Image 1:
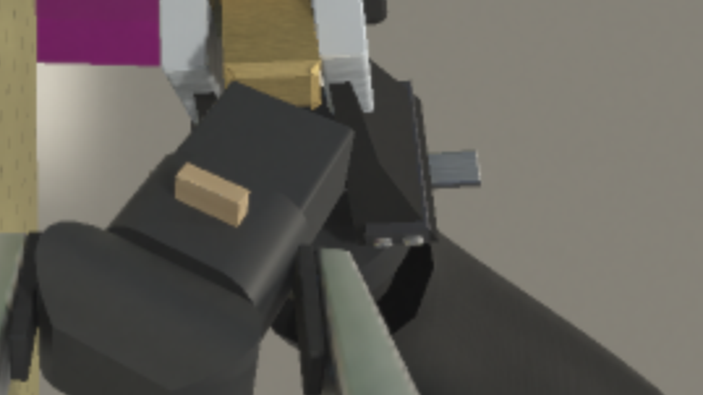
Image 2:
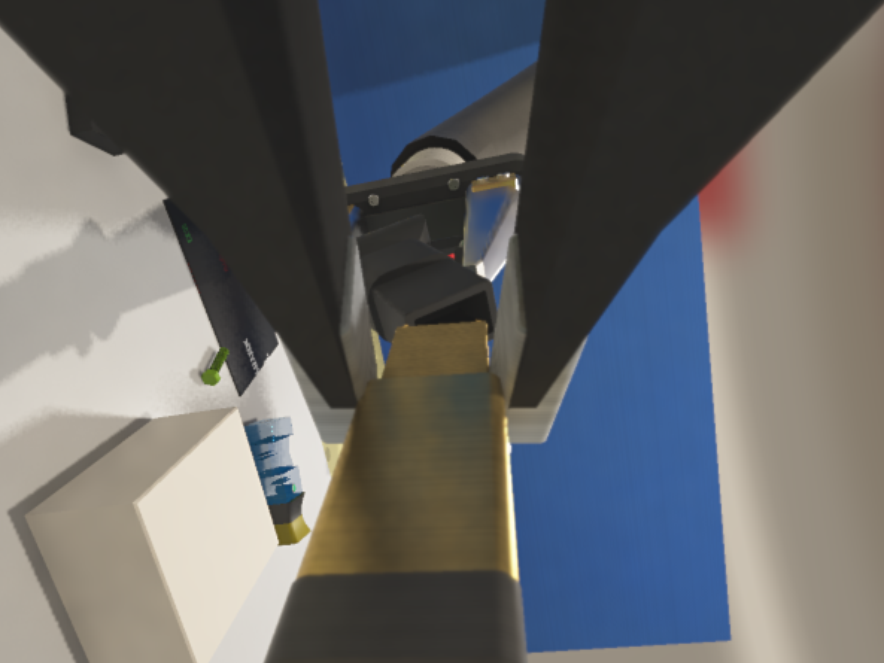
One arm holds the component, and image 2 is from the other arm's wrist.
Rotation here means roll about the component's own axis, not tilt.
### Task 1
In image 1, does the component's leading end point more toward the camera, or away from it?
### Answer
away

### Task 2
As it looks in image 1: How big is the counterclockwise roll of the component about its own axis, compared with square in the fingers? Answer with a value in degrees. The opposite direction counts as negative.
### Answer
-1.4

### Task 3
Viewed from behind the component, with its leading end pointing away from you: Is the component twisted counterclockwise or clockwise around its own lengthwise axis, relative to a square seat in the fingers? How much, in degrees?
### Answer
1.4 deg clockwise
